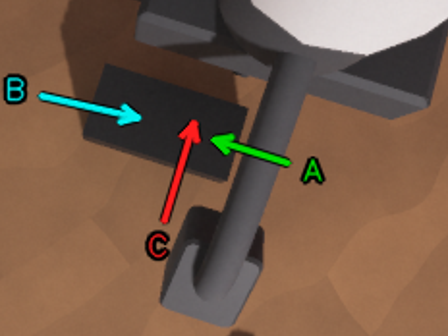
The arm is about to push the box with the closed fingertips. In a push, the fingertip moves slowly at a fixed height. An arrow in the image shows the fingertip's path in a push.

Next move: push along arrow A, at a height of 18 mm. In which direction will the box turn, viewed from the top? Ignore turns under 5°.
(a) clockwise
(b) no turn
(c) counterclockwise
b
